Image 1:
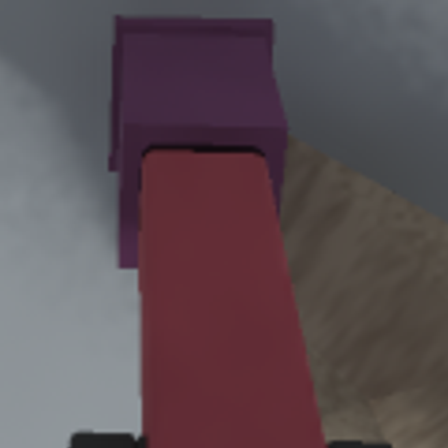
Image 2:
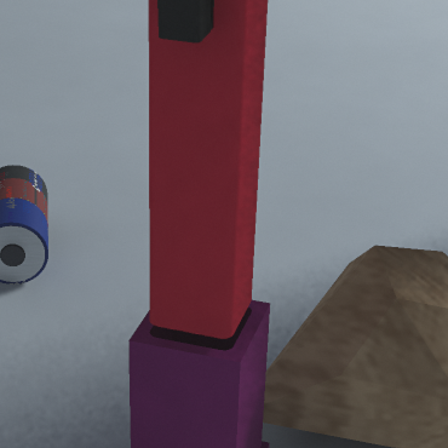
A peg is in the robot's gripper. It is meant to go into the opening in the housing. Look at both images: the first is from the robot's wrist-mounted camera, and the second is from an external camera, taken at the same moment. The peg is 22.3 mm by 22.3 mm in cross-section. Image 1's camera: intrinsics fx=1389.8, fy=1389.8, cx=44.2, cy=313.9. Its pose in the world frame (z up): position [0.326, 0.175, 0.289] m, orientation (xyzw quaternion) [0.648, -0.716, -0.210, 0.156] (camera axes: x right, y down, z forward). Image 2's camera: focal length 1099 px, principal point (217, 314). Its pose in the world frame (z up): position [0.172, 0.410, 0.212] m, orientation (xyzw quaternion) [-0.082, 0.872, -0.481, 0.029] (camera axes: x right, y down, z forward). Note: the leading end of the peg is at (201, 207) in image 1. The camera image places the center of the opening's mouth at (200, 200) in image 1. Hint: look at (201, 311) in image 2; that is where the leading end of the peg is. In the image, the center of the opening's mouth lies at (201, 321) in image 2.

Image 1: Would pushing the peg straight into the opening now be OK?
Yes. It's lined up and straight, so push it straight in.
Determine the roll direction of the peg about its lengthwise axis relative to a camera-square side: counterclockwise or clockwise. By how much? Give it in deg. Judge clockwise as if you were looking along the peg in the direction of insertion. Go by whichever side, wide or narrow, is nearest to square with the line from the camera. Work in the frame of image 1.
clockwise, 9°
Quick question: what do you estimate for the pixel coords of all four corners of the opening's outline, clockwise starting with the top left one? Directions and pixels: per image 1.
(142, 142), (266, 146), (256, 256), (136, 252)
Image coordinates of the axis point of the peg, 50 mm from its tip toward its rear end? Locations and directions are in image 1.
(216, 350)
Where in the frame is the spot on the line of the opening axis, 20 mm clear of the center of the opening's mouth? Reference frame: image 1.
(205, 250)
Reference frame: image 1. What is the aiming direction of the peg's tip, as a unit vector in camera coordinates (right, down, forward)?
[0.05, -0.50, 0.86]
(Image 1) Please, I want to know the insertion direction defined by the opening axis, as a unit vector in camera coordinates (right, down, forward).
[0.05, -0.50, 0.86]
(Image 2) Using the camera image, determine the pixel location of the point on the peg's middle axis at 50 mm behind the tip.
(206, 134)
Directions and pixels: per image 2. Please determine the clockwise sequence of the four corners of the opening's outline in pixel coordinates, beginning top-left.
(174, 292), (254, 307), (230, 352), (146, 335)
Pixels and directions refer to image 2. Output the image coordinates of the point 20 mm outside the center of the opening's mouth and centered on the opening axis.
(203, 255)
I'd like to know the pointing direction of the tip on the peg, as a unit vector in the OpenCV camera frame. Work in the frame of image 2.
[-0.03, 0.84, 0.54]
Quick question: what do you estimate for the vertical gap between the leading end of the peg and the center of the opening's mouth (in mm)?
3 mm
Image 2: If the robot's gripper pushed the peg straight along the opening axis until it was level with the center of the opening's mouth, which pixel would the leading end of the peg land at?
(201, 321)
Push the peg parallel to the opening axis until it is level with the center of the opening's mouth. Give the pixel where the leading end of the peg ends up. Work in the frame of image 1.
(200, 200)
